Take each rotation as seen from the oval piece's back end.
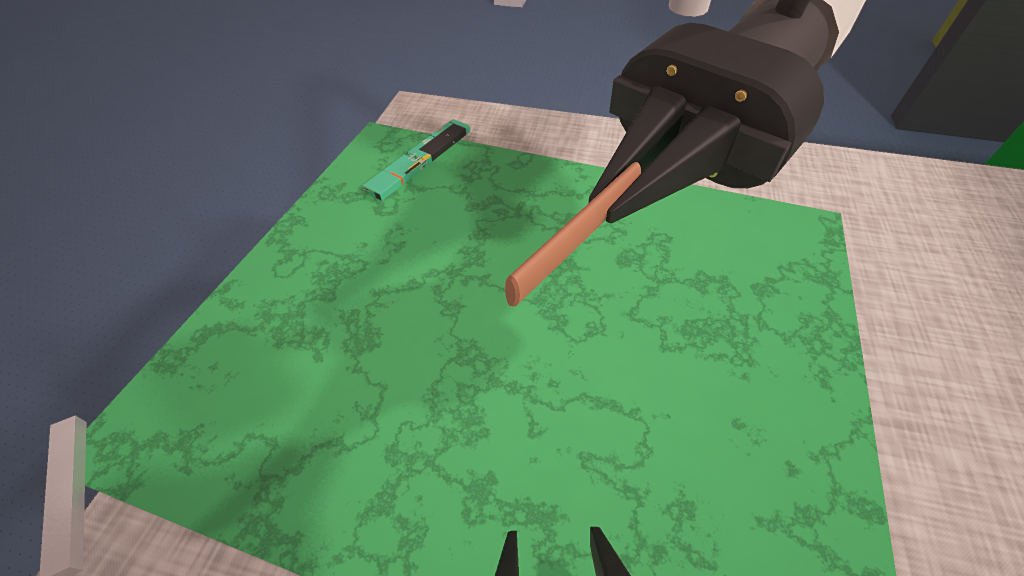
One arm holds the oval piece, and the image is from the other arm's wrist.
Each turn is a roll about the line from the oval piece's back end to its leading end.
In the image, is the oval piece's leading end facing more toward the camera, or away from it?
toward
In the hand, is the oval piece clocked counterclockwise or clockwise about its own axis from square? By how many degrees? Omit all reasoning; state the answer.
counterclockwise, 5.7°
